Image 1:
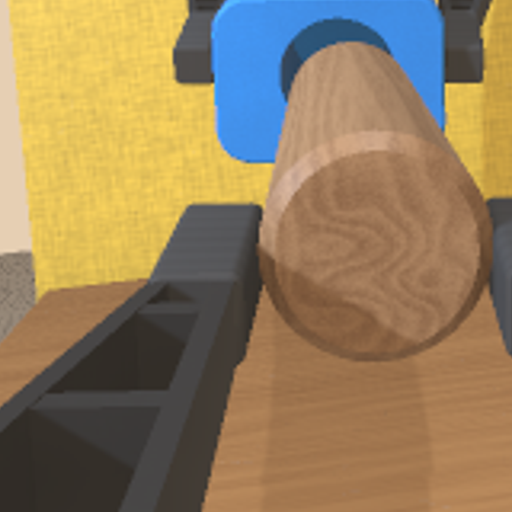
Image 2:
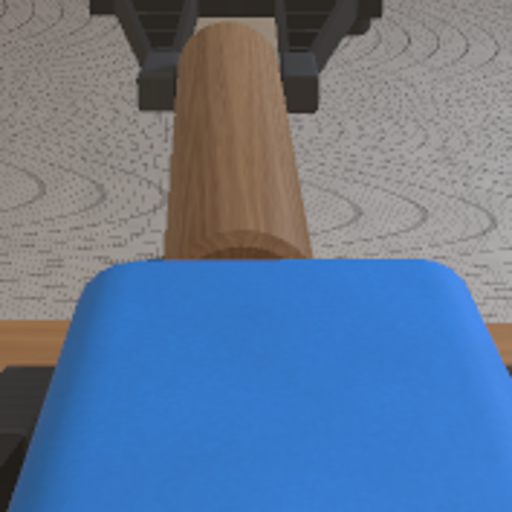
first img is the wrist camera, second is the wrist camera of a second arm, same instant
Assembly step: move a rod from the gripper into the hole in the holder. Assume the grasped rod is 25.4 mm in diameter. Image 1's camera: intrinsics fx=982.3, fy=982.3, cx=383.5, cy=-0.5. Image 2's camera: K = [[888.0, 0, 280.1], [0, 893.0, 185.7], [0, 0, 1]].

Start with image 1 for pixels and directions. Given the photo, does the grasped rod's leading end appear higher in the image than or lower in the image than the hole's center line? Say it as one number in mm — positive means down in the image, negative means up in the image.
0.5
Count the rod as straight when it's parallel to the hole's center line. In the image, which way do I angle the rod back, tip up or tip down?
Tip up
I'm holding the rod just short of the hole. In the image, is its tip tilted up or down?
Down
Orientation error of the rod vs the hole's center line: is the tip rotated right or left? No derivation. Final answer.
left
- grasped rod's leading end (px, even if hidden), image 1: (351, 102)
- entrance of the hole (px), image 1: (337, 75)
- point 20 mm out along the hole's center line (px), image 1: (336, 99)
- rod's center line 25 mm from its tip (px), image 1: (354, 124)
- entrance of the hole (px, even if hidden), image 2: (262, 376)
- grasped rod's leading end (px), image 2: (240, 304)
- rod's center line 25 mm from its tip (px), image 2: (236, 220)
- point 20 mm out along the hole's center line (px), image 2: (259, 302)
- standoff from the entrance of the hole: 20.3 mm
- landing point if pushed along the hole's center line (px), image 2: (240, 379)
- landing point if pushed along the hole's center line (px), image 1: (351, 77)
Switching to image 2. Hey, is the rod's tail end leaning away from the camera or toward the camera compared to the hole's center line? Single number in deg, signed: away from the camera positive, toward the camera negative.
-6.9
